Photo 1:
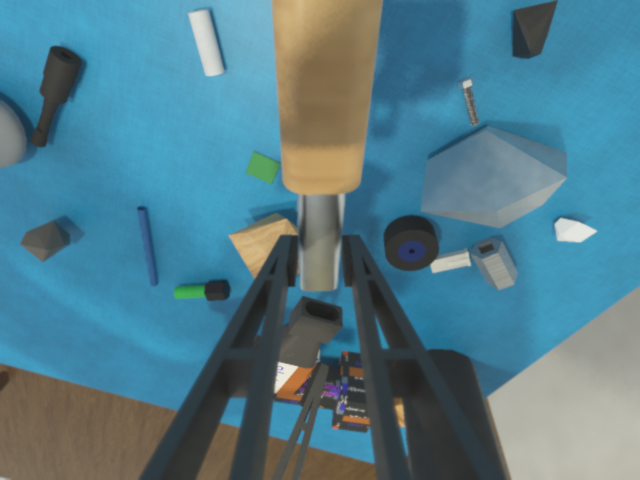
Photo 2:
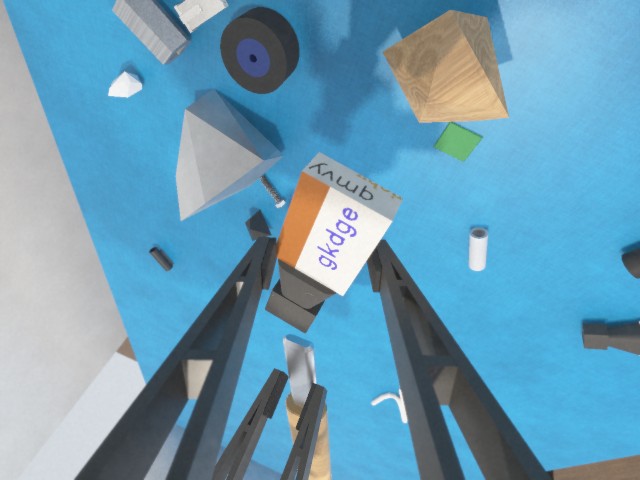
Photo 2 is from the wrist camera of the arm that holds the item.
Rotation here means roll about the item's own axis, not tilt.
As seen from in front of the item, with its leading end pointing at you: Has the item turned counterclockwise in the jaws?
yes
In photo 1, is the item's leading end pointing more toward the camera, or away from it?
toward
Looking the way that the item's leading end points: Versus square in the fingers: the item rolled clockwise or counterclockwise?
clockwise
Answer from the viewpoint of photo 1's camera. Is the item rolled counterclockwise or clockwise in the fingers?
counterclockwise
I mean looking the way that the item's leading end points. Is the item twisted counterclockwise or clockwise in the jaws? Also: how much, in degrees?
23° clockwise
